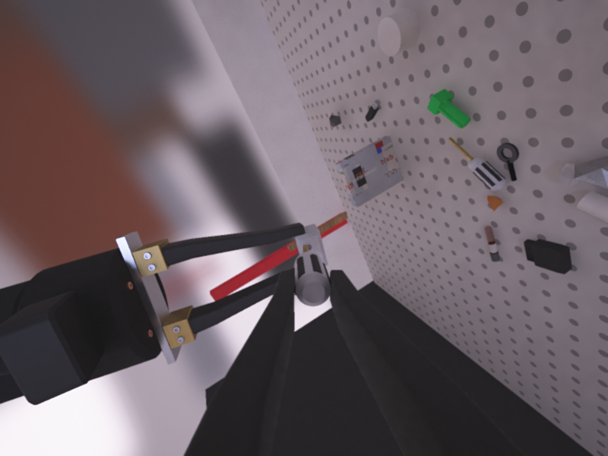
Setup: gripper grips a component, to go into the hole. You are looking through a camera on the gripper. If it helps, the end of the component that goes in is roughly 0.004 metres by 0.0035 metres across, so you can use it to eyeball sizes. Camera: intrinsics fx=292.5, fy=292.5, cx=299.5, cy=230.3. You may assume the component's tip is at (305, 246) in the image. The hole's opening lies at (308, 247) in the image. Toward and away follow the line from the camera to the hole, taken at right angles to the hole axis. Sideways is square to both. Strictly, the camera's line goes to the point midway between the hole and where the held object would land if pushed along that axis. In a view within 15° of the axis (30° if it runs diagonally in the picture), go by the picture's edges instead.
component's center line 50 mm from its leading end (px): (309, 270)
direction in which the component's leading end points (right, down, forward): [-0.03, -0.20, 0.98]
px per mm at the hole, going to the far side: 1.4
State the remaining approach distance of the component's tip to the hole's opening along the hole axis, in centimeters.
Unclear from this far: roughly 0.00 to 0.70 cm. A closer look would settle it.
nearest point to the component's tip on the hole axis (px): (309, 248)
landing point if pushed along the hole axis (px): (304, 245)
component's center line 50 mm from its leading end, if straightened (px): (314, 271)
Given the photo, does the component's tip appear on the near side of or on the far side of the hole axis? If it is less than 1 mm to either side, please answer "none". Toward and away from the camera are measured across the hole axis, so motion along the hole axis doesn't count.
near side
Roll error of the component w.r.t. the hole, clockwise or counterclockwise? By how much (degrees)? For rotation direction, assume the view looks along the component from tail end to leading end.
Unclear from this view: probably between 45.0° clockwise and 2.0° clockwise. A closer look or another angle would help.
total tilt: 2.9°
